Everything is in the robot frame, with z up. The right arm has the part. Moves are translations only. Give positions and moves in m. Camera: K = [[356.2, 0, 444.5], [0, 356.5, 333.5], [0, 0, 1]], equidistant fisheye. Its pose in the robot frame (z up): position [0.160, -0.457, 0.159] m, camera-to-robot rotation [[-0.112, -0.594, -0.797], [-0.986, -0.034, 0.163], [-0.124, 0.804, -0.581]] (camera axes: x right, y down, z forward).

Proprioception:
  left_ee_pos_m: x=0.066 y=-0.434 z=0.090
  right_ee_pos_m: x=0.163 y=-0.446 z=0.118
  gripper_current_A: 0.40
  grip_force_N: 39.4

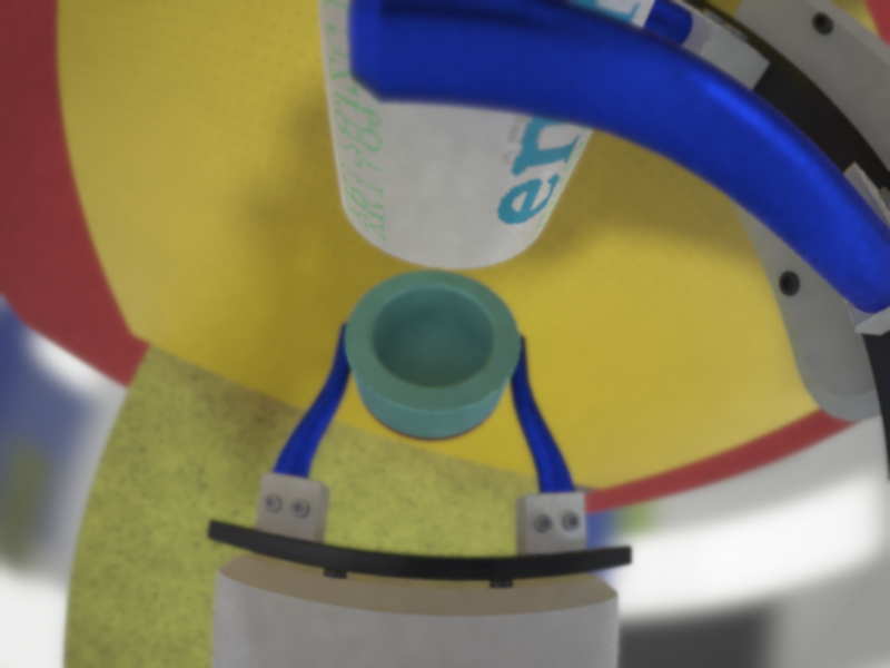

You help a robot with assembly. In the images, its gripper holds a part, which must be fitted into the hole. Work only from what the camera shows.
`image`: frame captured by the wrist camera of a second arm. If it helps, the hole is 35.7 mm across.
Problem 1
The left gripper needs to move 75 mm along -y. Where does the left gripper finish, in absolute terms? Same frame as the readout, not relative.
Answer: x=0.066 y=-0.509 z=0.090
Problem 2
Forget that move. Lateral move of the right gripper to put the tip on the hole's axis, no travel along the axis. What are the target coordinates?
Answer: x=0.163 y=-0.444 z=0.106
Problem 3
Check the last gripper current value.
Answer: 0.40 A
